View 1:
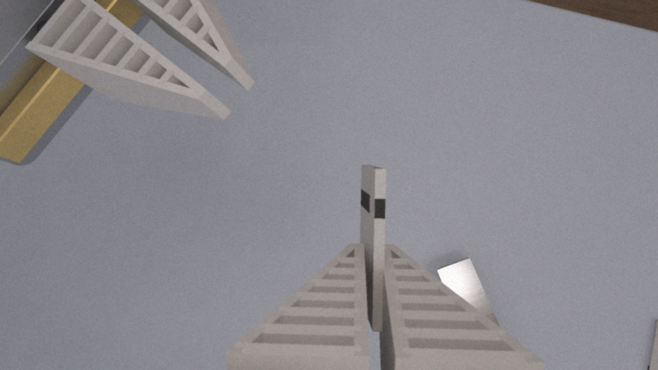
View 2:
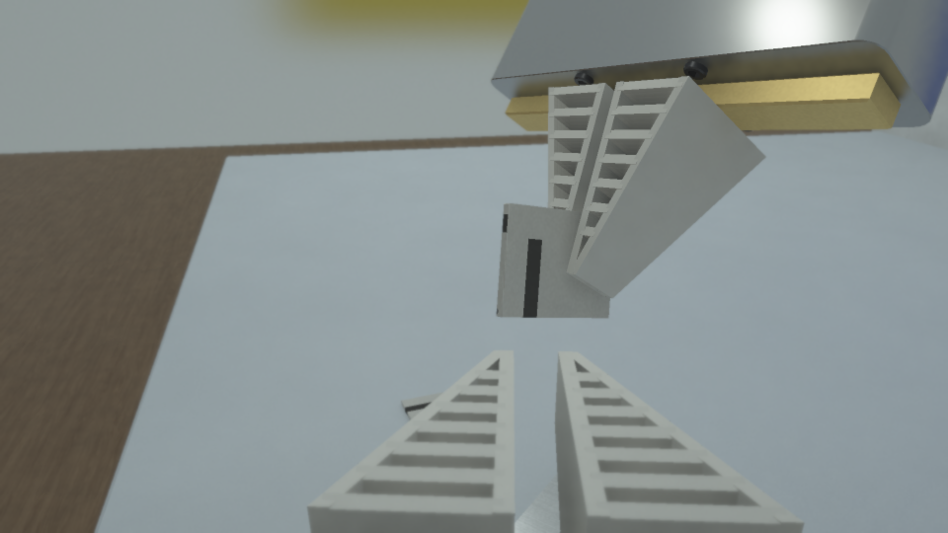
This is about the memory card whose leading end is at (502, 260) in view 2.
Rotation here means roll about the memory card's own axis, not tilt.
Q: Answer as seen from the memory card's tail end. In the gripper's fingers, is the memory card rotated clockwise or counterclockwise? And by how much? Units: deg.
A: 6 degrees clockwise
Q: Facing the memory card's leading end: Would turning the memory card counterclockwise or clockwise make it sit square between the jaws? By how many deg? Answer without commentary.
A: 6 degrees clockwise
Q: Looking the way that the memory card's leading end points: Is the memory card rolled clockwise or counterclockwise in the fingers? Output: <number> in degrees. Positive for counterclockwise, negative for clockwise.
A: -6
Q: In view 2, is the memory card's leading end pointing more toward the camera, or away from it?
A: toward
